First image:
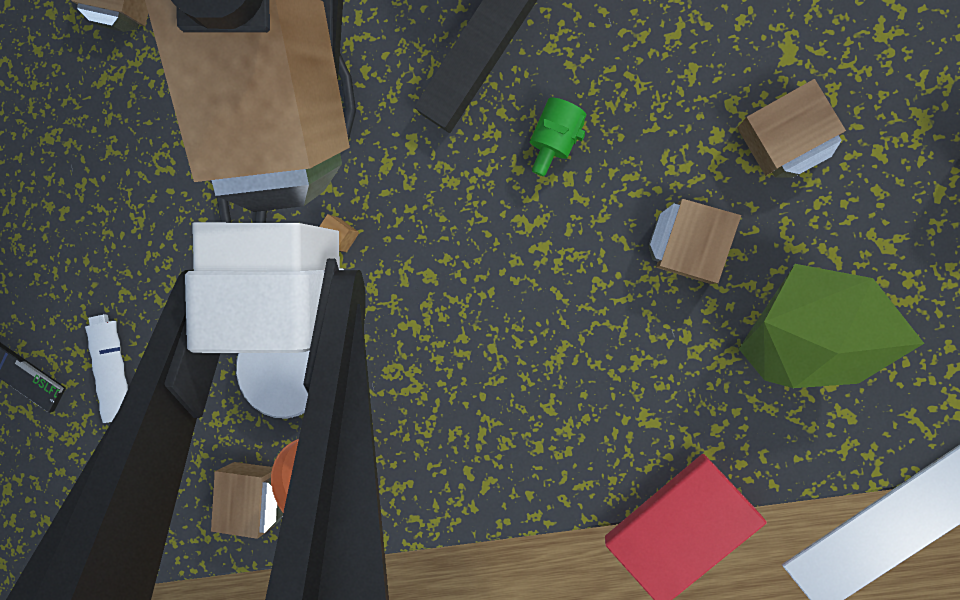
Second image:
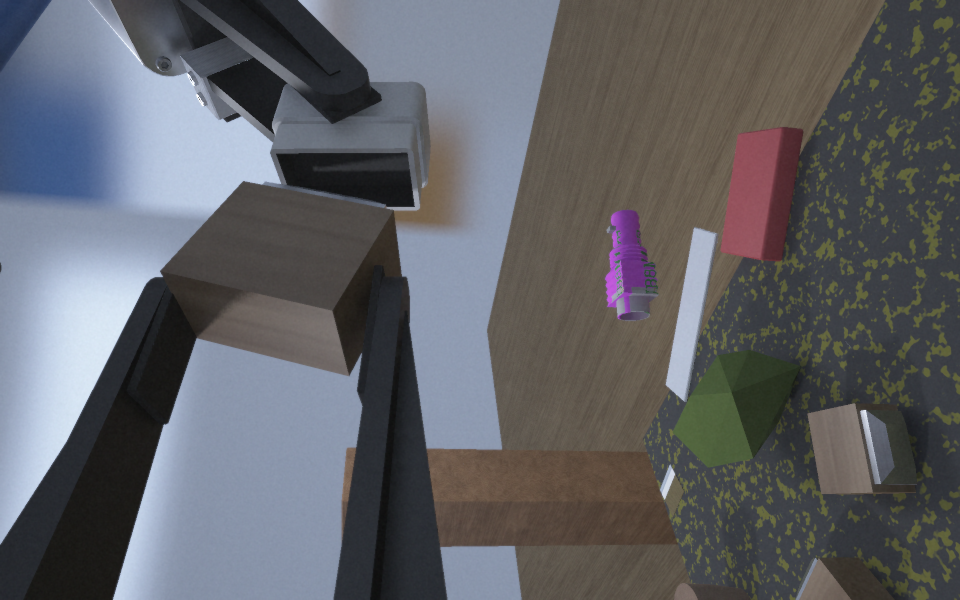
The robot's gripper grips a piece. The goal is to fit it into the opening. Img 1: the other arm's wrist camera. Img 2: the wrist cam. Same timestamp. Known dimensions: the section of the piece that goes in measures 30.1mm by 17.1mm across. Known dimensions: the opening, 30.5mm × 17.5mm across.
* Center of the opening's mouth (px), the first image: x=274, y=227
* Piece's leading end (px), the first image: x=291, y=201
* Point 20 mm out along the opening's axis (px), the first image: x=272, y=131
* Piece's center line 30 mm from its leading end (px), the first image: x=256, y=45
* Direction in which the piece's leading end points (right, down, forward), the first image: [0.11, 0.94, 0.33]
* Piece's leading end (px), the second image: x=339, y=209
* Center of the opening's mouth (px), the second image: x=348, y=181
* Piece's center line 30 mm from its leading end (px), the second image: x=278, y=296
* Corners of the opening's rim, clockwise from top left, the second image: x=275, y=153, x=407, y=152, x=414, y=206, x=295, y=207
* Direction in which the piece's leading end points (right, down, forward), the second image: [0.28, -0.70, 0.65]
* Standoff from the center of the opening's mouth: 5 mm
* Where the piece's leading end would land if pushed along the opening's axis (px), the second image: x=342, y=194
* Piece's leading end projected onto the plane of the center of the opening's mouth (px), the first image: x=291, y=226
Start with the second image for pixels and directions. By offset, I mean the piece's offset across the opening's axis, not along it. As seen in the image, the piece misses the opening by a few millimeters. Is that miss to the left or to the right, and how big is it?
To the left, 1 mm
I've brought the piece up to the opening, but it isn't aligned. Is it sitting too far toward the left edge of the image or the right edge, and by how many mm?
The left edge, 1 mm
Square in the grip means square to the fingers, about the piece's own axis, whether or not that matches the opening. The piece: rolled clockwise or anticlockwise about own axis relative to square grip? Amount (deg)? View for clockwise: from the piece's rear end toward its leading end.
Clockwise, 1°
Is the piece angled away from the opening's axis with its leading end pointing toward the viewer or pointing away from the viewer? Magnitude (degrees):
Away, 1°
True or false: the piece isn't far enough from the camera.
False
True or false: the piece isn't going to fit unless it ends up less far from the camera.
True
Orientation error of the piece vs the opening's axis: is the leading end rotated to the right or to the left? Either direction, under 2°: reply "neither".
Right
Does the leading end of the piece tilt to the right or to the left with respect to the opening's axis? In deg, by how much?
Right, 17°
